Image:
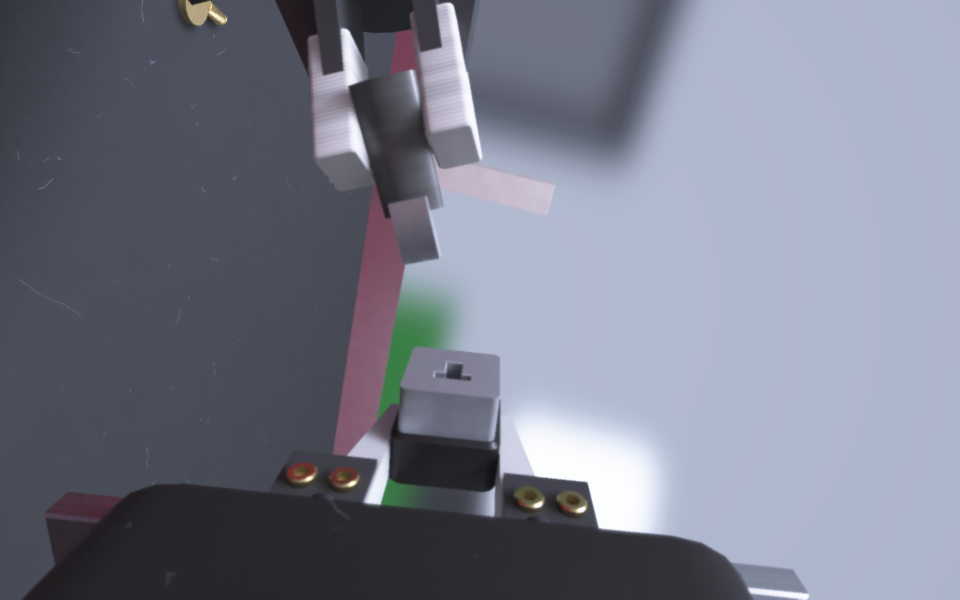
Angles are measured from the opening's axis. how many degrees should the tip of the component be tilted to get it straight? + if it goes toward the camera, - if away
-2°
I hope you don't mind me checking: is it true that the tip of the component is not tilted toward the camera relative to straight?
No
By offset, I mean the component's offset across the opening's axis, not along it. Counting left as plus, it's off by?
8.2 mm
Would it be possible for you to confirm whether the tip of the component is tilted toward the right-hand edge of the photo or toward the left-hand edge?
It is tilted toward the right-hand edge.
